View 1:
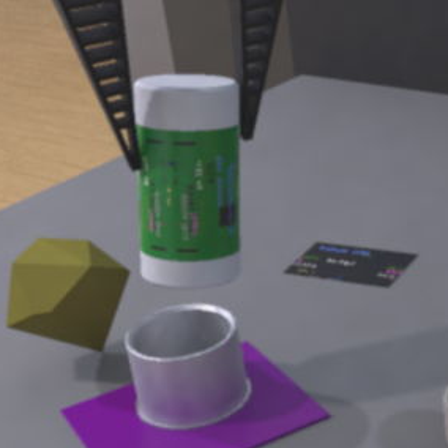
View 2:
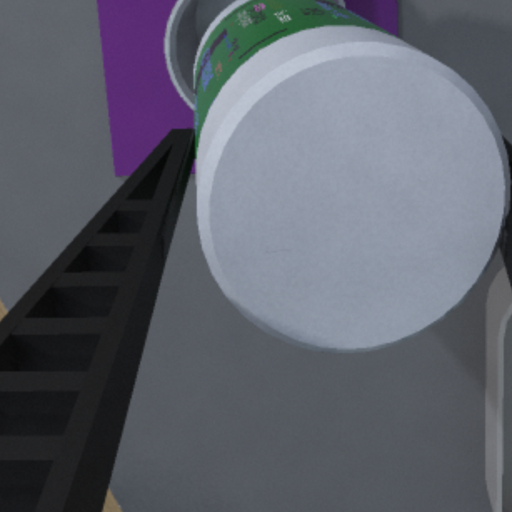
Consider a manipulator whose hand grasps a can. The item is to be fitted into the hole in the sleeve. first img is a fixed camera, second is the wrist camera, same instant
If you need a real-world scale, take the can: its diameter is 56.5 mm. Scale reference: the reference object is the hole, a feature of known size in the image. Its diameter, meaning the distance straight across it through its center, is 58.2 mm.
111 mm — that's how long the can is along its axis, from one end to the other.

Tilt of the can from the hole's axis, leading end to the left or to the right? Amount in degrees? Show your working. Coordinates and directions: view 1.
Leading end at [191, 275]
50 mm back along its center line: [189, 190]
If it were straight, that would be at [176, 195]
The difference has a component of 13.6 px to the right
At about 1.8 px/mm, that's 13.6 / 1.8 = 7.6 mm
Its rear end leans asin(7.6 / 50) = 9° that way, so its leading end points to the left
=> 9° left
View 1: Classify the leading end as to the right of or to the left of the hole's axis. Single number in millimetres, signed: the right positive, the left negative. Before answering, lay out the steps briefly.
Leading end at [191, 275], hole at [181, 330]
Gap along the axis ≈ 32.2 mm
Pushed straight in, it lands at [200, 323]
Its miss has a component of 20.1 px to the right
Scale that way ≈ 1.72 px/mm
Offset = 20.1 / 1.72 = 11.7 mm
=> 11.7
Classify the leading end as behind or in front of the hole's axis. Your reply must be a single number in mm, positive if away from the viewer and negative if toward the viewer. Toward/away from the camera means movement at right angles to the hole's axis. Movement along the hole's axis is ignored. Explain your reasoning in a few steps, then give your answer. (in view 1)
View 1: leading end at [191, 275], hole at [181, 330]
View 2: leading end at [282, 74], hole at [254, 49]
Let g be the gap along the axis, d the offset away from view 1's camera, and s the offset to the right in view 1
s ≈ 11.7 mm
In view 1 it looks 30.3 mm out along the axis: 0.88 g + 0.47 d = 30.3
In view 2 it looks 4.1 mm out along the axis: 0.28 g - 0.96 d - 0.08 s = 4.1
Solving: g = 32.2 mm, d = 4.2 mm
=> 4.2
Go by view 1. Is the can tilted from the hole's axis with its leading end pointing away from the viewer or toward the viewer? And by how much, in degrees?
8° toward
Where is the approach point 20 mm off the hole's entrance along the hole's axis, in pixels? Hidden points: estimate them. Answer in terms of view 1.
[175, 300]
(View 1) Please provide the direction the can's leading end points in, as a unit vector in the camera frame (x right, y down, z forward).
[-0.03, 0.95, 0.32]
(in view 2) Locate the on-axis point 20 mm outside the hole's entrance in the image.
[248, 65]
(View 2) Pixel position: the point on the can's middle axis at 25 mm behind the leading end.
[293, 91]
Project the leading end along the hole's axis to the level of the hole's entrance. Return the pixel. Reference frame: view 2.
[287, 48]
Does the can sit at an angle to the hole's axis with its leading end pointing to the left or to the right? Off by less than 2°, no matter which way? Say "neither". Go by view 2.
Left
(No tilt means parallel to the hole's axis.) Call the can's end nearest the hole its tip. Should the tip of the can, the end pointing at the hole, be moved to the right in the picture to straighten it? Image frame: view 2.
Yes
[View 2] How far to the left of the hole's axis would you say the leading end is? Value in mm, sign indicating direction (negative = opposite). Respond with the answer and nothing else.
-11.7
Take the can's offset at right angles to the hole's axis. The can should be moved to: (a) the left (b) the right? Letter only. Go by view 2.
a
